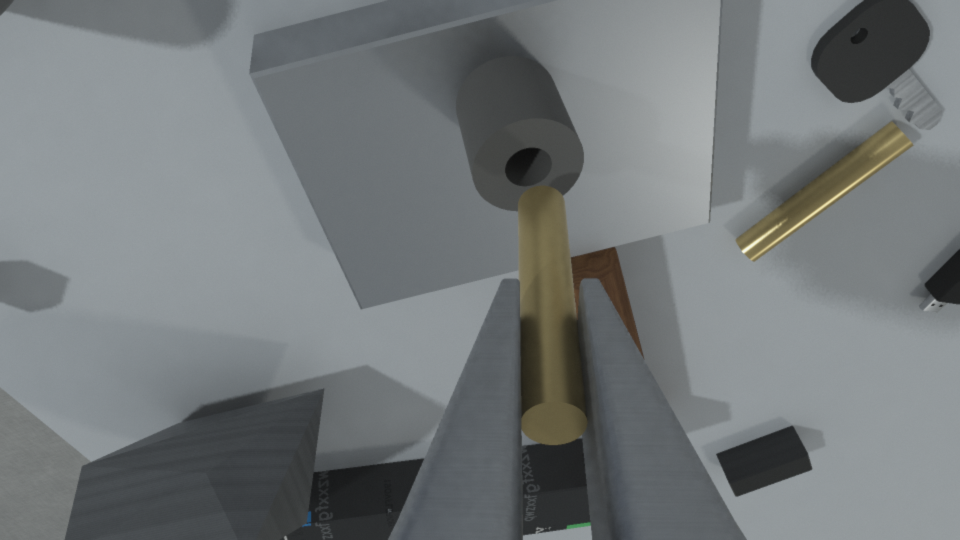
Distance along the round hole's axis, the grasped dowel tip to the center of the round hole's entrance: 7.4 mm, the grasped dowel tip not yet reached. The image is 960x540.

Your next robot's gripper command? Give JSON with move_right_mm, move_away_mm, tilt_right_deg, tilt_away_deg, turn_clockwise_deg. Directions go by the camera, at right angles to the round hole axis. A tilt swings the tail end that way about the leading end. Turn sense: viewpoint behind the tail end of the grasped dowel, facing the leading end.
{"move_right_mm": 0.0, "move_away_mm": -3.3, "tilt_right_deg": 9, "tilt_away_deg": 9, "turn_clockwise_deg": 0}
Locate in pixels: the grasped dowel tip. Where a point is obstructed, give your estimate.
(541,205)
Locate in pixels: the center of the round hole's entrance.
(528,167)
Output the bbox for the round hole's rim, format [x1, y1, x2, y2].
[505, 147, 551, 186]
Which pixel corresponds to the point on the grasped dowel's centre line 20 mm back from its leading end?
(545,276)
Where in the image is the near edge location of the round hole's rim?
(522,149)
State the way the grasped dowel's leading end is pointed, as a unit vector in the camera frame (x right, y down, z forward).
[0.03, -0.63, 0.78]
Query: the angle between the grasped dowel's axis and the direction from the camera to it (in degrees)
34
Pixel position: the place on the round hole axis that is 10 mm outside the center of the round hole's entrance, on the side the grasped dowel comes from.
(540,201)
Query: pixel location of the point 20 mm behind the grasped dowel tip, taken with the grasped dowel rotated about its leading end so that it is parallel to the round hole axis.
(568,285)
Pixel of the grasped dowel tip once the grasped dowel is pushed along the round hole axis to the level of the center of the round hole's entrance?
(532,180)
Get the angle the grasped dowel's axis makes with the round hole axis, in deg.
13
